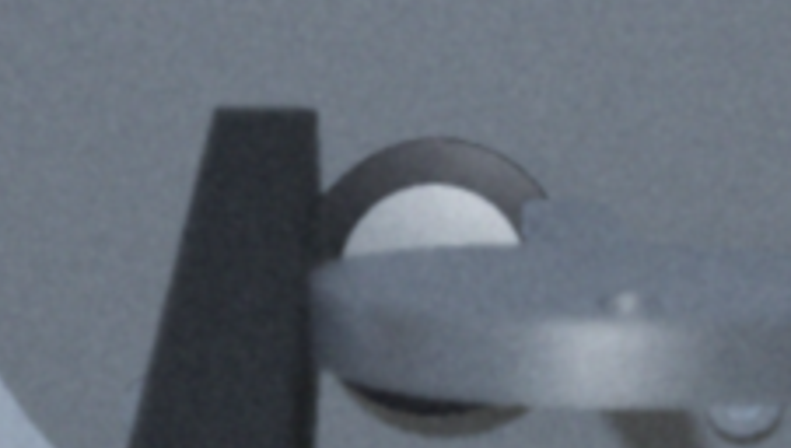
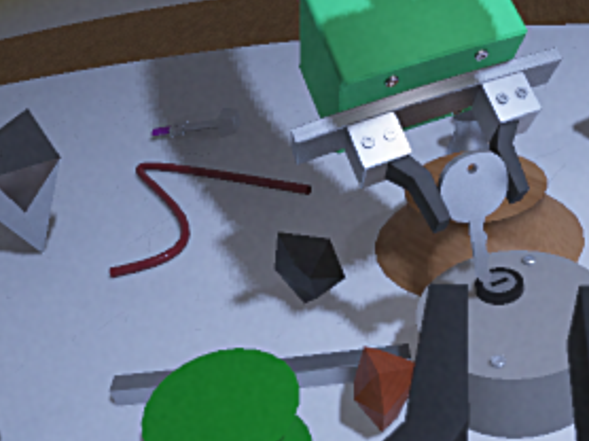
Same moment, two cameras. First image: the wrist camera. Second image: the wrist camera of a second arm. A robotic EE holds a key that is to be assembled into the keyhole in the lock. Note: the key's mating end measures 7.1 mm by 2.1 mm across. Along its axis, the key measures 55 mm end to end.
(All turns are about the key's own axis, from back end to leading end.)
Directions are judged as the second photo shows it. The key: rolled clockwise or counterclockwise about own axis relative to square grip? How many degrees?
0.0°
